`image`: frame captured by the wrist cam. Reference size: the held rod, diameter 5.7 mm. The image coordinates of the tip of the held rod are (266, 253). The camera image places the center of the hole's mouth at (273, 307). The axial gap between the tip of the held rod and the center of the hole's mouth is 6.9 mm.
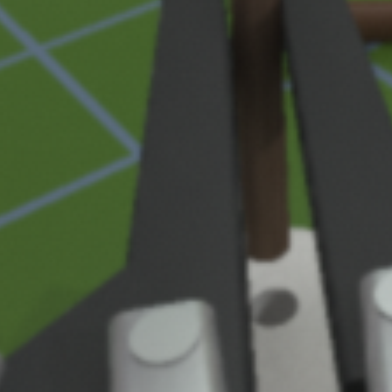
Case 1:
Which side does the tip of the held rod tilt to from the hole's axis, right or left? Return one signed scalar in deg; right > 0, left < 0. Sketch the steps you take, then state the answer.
Tip at (266, 253)
20 mm back along its center line: (259, 90)
If it were straight, that would be at (248, 109)
The difference has a component of 13.5 px right
At about 9.27 px/mm, that's 13.5 / 9.27 = 1.5 mm
Its rear end leans asin(1.5 / 20) = 4° that way, so its tip points left
So: -4
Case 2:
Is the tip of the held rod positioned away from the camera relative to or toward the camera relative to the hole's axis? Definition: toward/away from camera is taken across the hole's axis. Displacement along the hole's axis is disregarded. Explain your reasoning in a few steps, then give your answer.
Tip at (266, 253), hole at (273, 307)
Gap along the axis ≈ 6.9 mm
Pushed straight in, it lands at (272, 298)
Its miss has a component of 8.8 px away from the camera
Scale that way ≈ 6.32 px/mm
Offset = 8.8 / 6.32 = 1.4 mm
So: away
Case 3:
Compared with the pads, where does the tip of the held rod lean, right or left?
left
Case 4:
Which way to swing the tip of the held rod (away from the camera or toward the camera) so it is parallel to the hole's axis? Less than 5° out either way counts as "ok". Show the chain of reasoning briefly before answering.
If it were straight, the held rod would be seen about 48° from end-on
It's seen about 59° from end-on
Its rear end leans 59 - 48 = 11° away from the camera, so its tip points toward the camera
So: away
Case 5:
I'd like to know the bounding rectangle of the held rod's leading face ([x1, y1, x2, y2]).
[248, 243, 284, 263]
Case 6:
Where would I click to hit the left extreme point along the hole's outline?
(247, 311)
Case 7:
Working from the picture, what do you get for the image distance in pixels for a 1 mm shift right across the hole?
8.7
